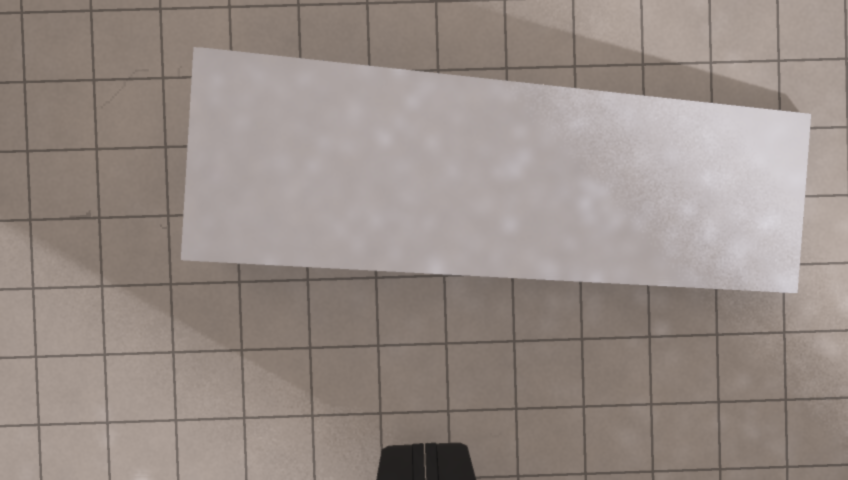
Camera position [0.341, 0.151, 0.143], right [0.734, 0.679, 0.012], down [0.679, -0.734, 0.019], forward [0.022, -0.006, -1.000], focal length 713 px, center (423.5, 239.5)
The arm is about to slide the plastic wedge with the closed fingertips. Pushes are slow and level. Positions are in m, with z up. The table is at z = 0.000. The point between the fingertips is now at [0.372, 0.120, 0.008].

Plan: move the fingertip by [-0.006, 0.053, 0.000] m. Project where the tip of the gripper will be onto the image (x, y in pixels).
[591, 226]

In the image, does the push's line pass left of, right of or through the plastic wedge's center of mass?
Right of it

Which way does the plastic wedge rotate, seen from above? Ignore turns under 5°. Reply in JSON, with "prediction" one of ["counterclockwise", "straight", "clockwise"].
{"prediction": "counterclockwise"}
